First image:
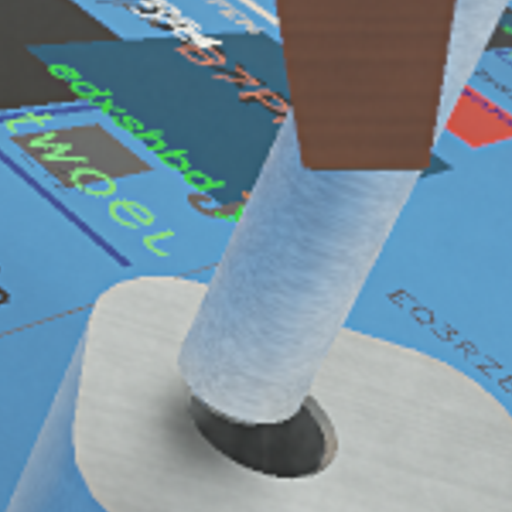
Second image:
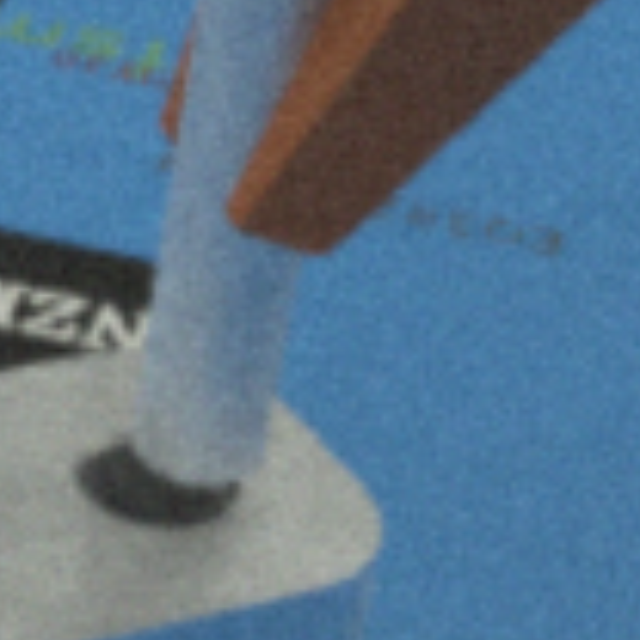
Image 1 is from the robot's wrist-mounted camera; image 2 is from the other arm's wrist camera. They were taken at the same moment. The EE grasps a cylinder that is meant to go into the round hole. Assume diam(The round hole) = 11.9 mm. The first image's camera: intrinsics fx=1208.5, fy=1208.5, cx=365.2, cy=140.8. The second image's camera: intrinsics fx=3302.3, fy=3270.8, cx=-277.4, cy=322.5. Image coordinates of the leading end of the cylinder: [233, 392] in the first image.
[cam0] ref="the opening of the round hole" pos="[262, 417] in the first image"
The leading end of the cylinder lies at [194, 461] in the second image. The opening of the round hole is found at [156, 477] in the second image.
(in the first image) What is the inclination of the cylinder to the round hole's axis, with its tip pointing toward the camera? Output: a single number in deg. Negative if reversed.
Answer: 0
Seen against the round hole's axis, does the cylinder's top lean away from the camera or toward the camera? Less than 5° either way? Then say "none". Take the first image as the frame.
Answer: none
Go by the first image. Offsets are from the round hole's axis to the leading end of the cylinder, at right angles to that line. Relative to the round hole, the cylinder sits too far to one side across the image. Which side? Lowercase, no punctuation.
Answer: left
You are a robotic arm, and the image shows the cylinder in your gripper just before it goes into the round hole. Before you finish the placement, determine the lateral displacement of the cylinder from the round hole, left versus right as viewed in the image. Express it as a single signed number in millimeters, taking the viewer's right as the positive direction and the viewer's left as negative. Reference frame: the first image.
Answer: -3 mm
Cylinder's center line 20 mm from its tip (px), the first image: [332, 188]
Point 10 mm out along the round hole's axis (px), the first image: [312, 322]
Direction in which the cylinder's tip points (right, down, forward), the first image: [-0.41, 0.84, 0.36]
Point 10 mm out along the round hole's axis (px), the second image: [171, 375]
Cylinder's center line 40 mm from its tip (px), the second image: [269, 25]
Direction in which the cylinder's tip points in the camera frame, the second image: [-0.06, 0.83, 0.56]
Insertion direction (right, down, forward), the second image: [-0.04, 0.83, 0.56]
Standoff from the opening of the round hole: 1 mm
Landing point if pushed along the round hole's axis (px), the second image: [193, 473]
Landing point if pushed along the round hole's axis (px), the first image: [227, 403]
